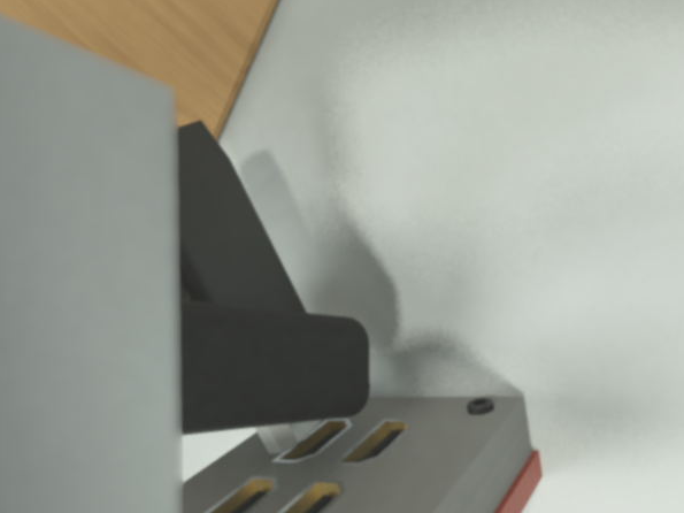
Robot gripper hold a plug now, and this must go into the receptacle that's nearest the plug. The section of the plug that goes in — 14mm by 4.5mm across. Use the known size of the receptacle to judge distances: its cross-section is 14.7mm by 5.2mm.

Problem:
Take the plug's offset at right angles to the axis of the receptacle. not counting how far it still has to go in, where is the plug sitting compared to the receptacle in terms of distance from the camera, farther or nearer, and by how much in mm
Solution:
nearer, 1.7 mm
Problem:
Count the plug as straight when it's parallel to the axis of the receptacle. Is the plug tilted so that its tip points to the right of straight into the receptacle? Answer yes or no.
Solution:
yes
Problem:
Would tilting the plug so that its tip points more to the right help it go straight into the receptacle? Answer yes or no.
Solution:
no
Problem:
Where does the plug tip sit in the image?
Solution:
x=306, y=428
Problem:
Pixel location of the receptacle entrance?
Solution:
x=318, y=439
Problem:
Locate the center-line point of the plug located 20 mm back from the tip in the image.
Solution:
x=245, y=315
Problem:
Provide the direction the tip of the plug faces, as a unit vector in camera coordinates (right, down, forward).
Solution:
[0.38, 0.85, 0.36]
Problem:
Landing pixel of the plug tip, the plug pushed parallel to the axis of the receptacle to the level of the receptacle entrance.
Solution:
x=310, y=445
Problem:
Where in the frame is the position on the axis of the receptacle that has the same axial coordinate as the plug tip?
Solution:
x=313, y=422
